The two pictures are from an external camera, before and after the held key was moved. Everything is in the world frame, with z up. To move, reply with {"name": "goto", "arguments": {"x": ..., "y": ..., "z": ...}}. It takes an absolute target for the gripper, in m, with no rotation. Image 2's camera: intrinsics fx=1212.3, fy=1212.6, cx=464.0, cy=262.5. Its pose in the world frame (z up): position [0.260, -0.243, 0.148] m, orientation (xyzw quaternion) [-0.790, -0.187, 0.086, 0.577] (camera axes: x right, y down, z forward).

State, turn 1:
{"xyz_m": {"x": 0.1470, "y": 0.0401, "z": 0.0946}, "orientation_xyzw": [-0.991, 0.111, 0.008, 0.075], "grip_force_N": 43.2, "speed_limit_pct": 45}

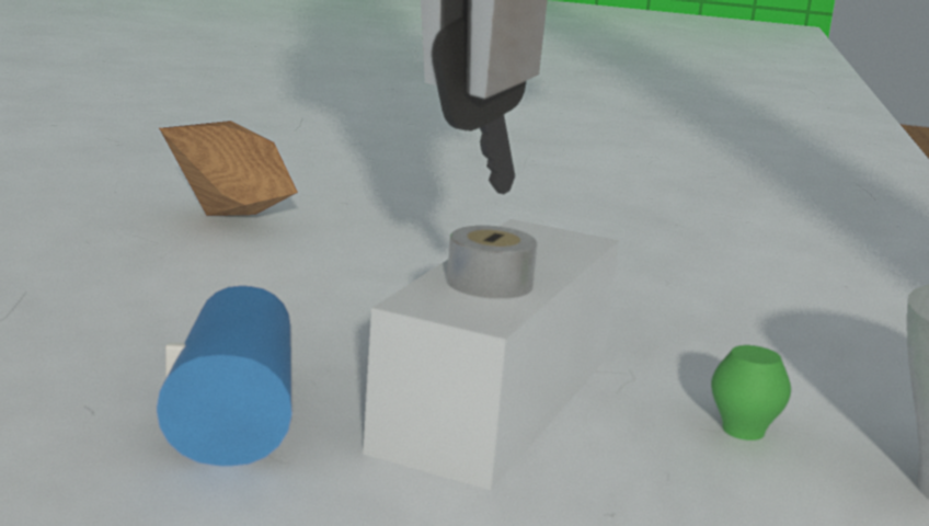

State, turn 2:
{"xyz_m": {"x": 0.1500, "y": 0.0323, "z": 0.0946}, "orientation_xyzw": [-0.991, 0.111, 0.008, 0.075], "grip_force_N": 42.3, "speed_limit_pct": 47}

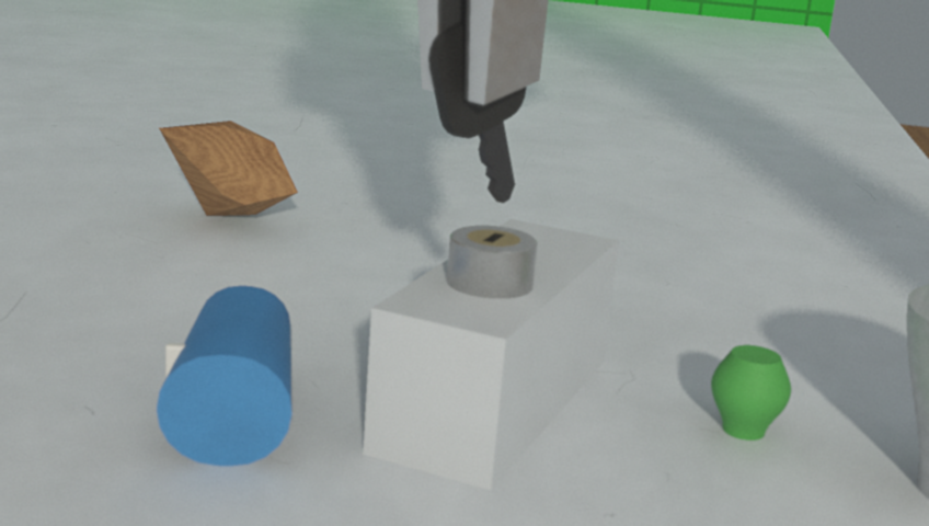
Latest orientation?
[-0.991, 0.111, 0.008, 0.075]
